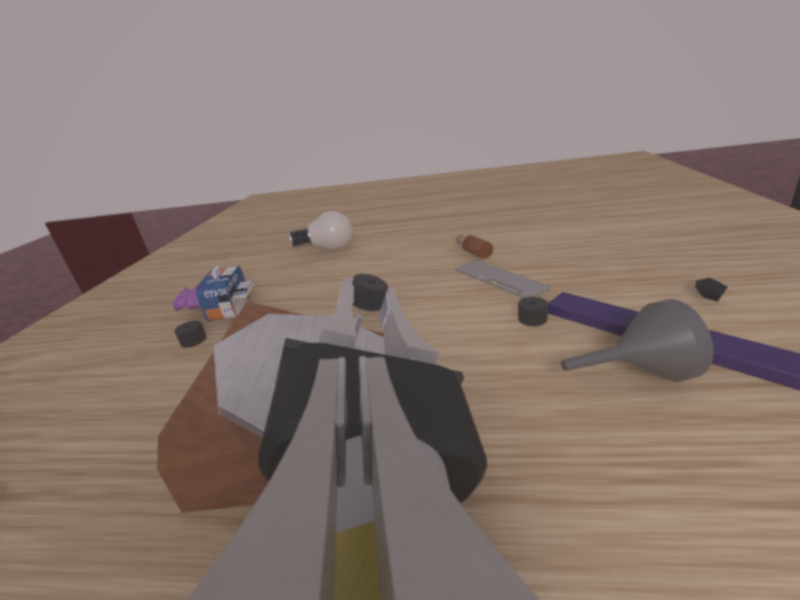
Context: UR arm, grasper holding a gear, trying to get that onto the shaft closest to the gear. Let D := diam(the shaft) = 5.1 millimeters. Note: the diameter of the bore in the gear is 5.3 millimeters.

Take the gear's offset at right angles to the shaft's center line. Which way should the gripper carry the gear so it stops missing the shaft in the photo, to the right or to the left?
It should carry it to the left.
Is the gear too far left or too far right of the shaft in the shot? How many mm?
Right, 1.1 mm
